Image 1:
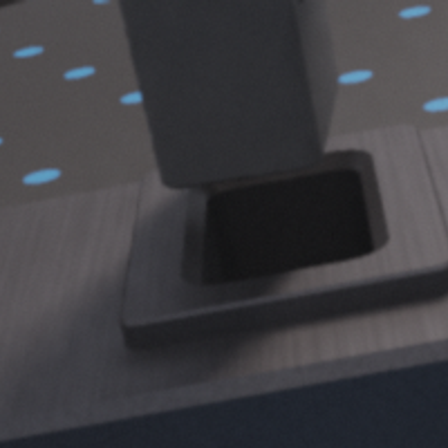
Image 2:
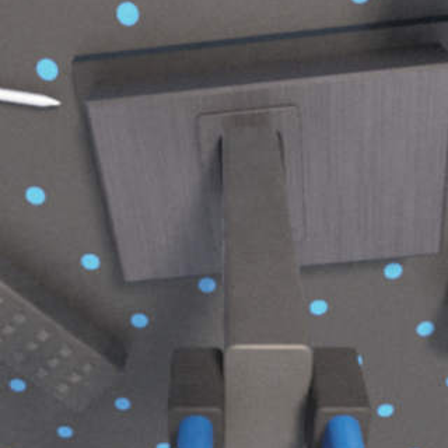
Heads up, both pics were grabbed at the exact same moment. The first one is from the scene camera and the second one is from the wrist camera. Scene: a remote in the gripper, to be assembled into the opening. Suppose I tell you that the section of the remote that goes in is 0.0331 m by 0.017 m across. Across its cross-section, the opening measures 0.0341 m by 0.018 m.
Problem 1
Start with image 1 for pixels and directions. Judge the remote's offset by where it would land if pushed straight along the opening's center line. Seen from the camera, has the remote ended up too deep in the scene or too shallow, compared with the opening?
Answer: Too deep

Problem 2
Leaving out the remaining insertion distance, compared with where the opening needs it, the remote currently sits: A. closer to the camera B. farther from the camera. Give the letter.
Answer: B

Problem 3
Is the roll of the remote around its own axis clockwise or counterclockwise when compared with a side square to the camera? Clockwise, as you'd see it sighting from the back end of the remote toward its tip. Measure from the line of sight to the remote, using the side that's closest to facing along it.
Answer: clockwise

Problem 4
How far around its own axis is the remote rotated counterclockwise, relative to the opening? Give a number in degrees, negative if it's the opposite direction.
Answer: -6
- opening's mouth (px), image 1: (282, 212)
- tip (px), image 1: (256, 132)
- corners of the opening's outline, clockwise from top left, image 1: (203, 179), (356, 150), (374, 250), (196, 282)
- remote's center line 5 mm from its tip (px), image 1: (246, 87)
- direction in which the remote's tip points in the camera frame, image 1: [0.16, 0.84, 0.51]
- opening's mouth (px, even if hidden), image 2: (253, 183)
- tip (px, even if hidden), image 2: (248, 175)
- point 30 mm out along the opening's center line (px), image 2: (257, 224)
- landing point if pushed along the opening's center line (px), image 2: (248, 166)
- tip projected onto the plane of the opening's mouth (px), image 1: (269, 196)
